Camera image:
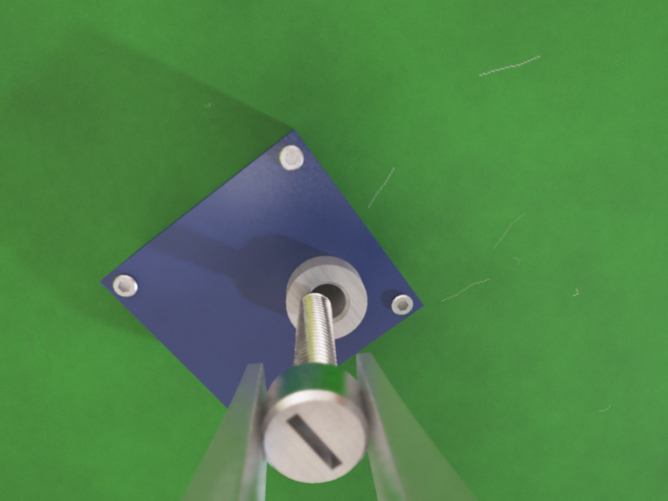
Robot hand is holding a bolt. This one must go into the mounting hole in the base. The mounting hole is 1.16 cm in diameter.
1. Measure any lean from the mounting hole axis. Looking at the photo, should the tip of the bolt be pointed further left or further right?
It should be pointed further left.
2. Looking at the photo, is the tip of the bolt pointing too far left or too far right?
It's pointing too far right.
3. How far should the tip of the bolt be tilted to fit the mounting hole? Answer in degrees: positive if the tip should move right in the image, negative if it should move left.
-3°
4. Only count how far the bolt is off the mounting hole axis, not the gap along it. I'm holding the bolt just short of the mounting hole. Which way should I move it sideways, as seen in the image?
Right.
